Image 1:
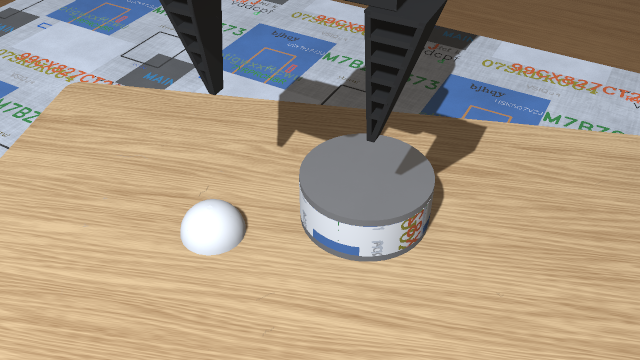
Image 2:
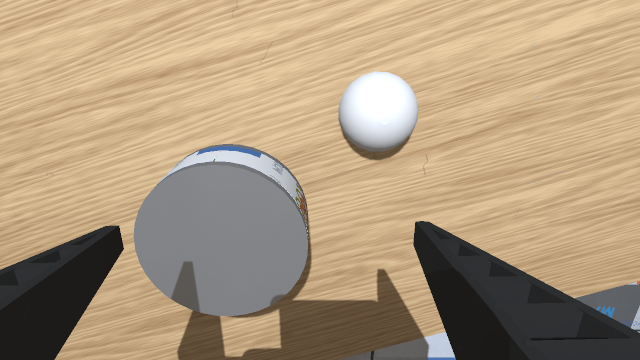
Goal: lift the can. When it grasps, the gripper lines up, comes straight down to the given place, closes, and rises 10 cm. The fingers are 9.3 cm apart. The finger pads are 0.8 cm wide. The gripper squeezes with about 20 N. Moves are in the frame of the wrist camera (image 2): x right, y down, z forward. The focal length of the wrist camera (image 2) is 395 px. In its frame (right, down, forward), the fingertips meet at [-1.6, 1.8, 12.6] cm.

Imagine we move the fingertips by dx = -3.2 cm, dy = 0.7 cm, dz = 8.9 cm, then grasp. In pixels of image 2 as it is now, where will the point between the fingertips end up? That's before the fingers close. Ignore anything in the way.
[231, 225]

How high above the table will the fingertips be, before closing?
1.4 cm

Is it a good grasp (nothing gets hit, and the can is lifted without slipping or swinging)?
Yes
